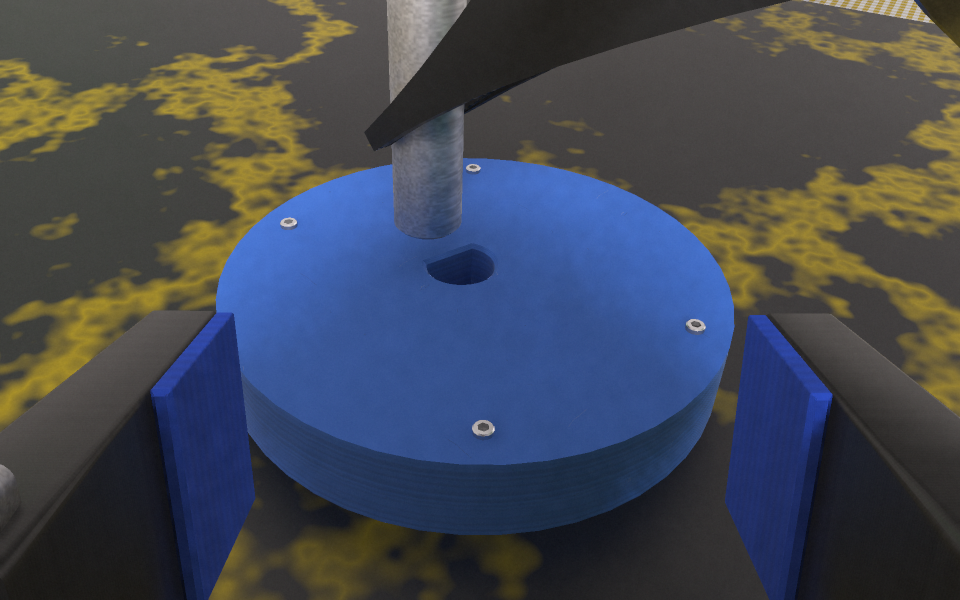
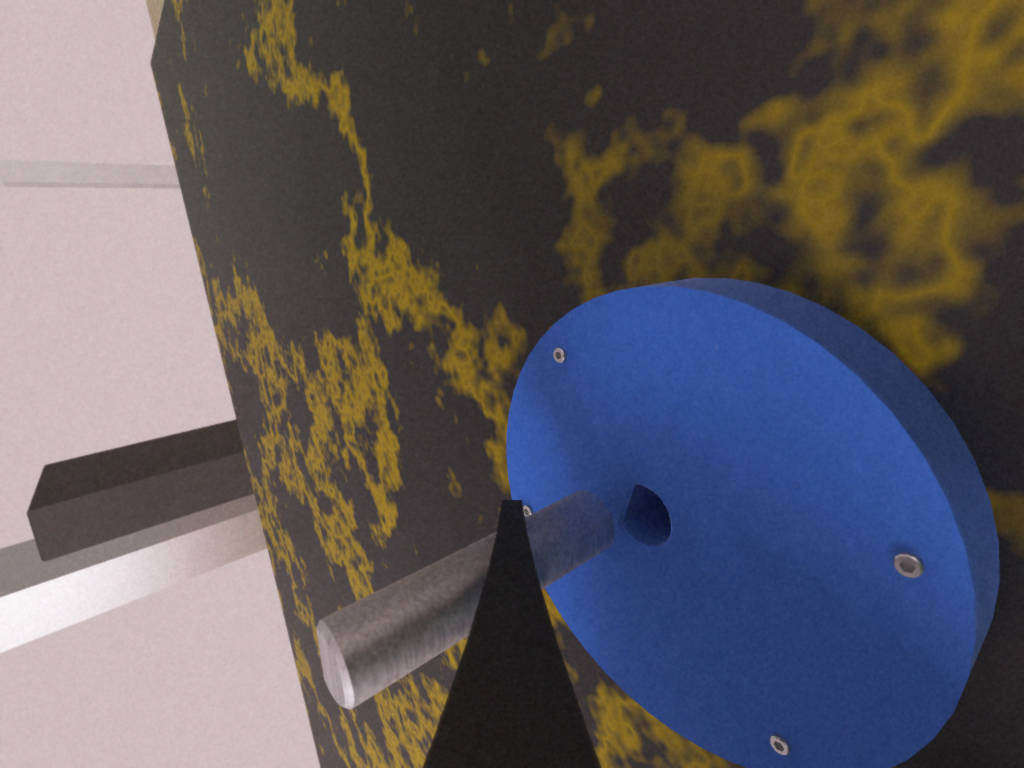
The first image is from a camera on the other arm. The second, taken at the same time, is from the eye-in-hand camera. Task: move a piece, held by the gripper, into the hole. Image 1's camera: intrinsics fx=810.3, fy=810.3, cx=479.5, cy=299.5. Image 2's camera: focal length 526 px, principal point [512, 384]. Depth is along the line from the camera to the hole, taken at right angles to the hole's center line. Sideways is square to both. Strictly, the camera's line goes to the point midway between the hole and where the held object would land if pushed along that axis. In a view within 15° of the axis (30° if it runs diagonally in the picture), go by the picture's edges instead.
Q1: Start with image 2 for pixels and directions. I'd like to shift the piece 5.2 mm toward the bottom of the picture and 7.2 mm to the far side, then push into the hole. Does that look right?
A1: No. That move goes the wrong way. Turn the piece 12 degrees clockwise, as seen from its back end. Move the piece 5.2 mm toward the bottom of the picture and 7.2 mm to the near side. Then push it straight in.
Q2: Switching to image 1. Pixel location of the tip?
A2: [427, 223]
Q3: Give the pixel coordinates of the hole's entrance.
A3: [460, 262]
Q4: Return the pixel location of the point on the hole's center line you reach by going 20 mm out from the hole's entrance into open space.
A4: [462, 184]
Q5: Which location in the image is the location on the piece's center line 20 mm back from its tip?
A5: [427, 142]
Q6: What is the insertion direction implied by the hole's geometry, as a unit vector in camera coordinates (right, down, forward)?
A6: [-0.03, 0.80, 0.60]
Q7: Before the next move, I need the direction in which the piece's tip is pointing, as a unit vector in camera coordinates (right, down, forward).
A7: [-0.03, 0.80, 0.60]
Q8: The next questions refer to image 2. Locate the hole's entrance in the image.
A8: [640, 516]
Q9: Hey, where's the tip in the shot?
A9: [593, 518]
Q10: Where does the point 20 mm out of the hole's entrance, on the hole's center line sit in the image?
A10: [584, 550]
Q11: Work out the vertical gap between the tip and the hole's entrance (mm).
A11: 7.2
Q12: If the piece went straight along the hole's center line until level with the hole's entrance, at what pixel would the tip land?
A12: [611, 507]
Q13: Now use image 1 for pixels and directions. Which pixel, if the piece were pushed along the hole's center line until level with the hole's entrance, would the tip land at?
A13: [427, 250]
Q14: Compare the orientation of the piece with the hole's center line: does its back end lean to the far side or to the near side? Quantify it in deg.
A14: 0 degrees
